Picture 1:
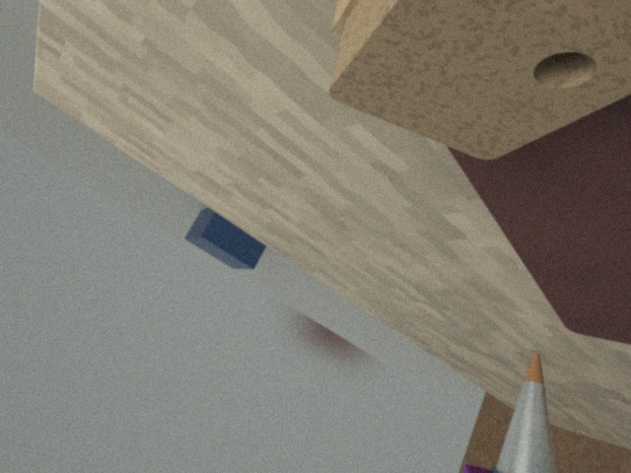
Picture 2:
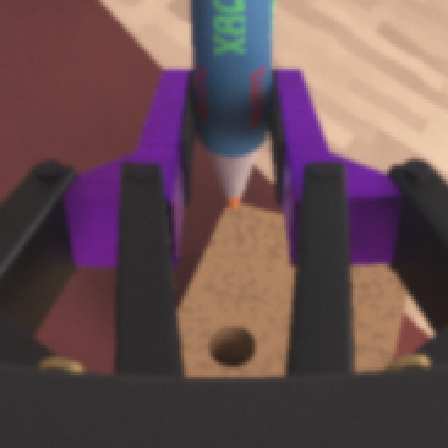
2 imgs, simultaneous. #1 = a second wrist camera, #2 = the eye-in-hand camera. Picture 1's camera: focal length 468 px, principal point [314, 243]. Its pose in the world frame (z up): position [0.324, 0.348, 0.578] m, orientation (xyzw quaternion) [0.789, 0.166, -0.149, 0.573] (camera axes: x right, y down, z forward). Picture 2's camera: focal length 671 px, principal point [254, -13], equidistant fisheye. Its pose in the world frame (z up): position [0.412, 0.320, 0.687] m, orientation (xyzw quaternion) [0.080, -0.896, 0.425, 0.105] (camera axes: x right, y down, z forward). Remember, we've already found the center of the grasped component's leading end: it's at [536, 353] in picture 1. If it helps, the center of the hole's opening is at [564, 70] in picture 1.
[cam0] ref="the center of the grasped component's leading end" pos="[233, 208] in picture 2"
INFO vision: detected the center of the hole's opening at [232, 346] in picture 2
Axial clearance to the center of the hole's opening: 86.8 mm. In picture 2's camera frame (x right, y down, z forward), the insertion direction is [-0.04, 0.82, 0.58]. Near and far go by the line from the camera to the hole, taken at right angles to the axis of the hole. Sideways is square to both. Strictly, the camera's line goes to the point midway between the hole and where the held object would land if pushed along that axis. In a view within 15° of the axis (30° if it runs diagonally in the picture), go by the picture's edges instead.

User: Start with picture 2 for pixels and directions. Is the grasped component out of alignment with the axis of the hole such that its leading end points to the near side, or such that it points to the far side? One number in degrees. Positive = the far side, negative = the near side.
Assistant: 0
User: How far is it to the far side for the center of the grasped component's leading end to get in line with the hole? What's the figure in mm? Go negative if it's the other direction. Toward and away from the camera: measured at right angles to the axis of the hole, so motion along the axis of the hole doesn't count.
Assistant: -0.6
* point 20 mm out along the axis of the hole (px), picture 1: [558, 128]
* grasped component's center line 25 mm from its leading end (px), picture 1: [528, 453]
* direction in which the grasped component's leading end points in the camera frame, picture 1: [0.20, -0.95, 0.24]
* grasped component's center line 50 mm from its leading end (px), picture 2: [232, 65]
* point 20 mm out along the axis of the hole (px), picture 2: [232, 322]
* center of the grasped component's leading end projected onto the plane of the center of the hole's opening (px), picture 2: [230, 344]
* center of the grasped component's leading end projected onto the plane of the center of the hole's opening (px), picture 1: [565, 72]
